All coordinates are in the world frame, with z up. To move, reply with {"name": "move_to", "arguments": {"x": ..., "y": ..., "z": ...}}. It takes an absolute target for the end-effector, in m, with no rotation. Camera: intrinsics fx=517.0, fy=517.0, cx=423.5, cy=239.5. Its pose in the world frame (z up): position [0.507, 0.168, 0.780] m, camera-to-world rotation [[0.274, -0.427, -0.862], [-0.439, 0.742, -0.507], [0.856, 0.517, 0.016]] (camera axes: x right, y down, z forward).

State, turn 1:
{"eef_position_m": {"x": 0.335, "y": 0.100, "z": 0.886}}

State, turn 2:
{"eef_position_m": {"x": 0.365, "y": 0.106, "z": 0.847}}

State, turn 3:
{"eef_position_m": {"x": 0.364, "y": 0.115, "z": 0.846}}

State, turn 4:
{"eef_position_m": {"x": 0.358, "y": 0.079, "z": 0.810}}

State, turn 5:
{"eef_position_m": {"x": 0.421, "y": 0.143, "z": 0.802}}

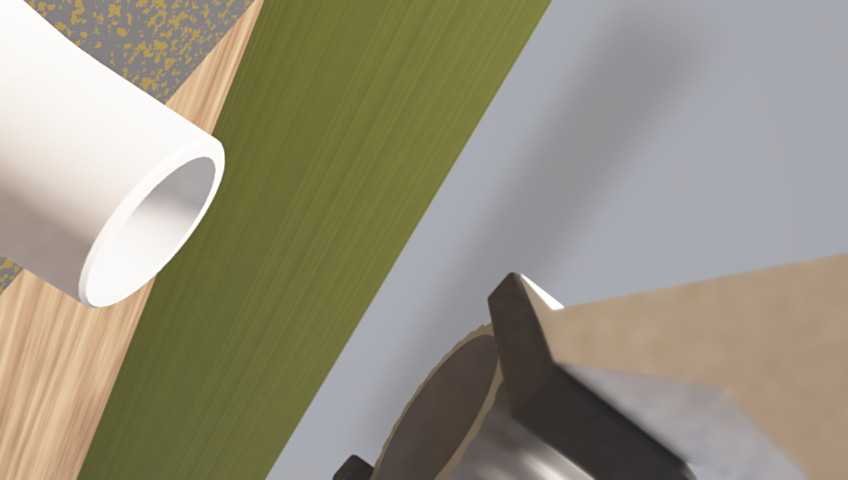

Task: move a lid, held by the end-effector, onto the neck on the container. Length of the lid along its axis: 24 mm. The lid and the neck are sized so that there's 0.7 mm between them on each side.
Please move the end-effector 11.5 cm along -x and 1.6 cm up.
{"name": "move_to", "arguments": {"x": 0.306, "y": 0.143, "z": 0.818}}
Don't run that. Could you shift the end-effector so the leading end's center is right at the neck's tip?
{"name": "move_to", "arguments": {"x": 0.426, "y": 0.141, "z": 0.753}}
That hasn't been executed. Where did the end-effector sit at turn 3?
{"x": 0.364, "y": 0.115, "z": 0.846}
